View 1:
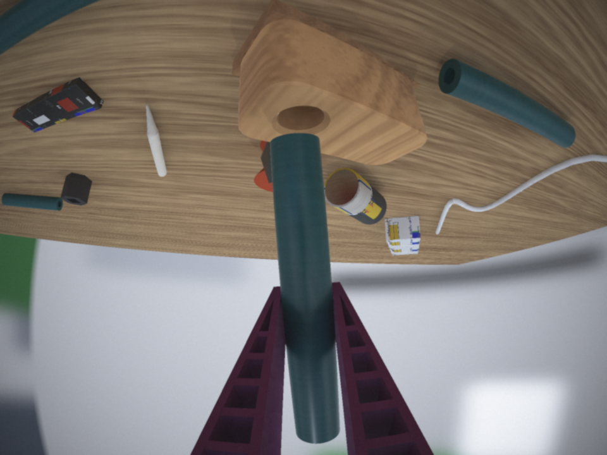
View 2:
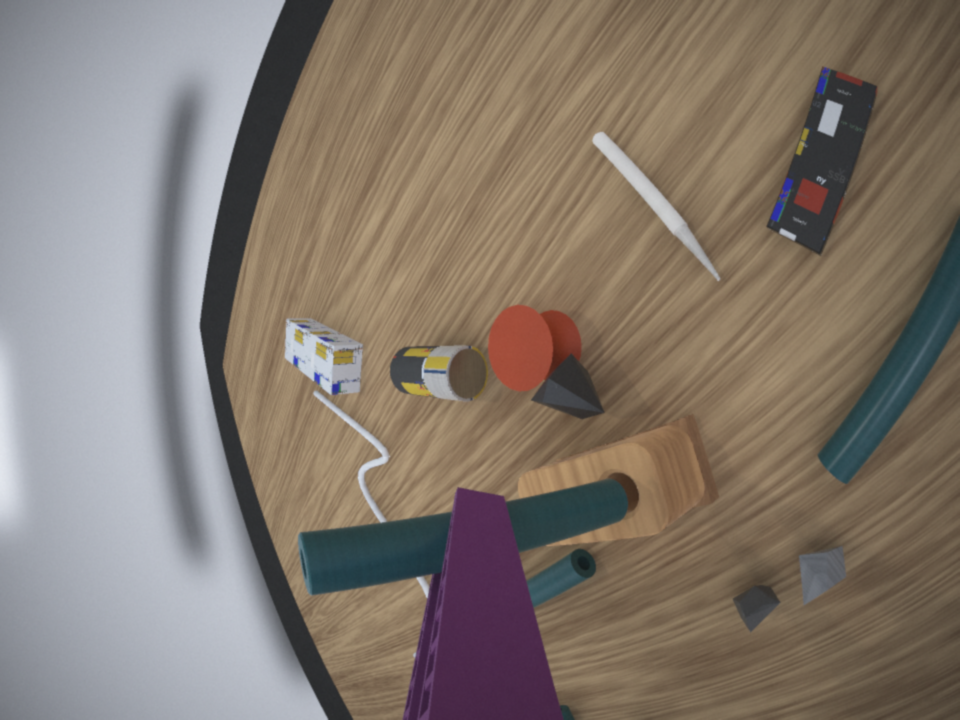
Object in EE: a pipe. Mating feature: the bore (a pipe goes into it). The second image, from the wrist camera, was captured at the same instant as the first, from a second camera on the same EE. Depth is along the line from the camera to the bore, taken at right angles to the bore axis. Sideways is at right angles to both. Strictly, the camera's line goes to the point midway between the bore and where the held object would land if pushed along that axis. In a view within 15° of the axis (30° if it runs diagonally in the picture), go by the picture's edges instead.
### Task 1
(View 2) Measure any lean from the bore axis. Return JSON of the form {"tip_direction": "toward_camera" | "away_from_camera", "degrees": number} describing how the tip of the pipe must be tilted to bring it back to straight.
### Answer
{"tip_direction": "away_from_camera", "degrees": 3}
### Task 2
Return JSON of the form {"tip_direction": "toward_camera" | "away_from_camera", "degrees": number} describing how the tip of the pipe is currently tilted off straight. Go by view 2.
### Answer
{"tip_direction": "toward_camera", "degrees": 3}
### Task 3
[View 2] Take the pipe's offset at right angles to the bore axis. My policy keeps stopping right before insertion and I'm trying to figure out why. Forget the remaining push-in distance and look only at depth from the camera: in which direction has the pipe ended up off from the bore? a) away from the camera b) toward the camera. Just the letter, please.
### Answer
b
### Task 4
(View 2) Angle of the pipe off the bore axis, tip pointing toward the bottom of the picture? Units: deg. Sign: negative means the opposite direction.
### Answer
9
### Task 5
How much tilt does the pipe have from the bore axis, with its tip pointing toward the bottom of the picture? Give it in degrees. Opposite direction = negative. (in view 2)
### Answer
9
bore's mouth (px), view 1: [301, 122]
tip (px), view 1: [294, 141]
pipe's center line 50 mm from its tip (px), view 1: [306, 285]
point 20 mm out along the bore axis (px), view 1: [305, 171]
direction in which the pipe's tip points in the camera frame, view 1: [-0.08, -1.00, 0.04]
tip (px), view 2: [610, 500]
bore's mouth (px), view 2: [617, 494]
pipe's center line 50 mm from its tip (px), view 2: [500, 529]
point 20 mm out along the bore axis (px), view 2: [586, 511]
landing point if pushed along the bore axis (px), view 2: [624, 493]
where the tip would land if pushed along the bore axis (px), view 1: [293, 120]
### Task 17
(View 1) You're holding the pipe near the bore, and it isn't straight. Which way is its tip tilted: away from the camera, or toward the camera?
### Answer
toward
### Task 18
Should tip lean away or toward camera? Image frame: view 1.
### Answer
away
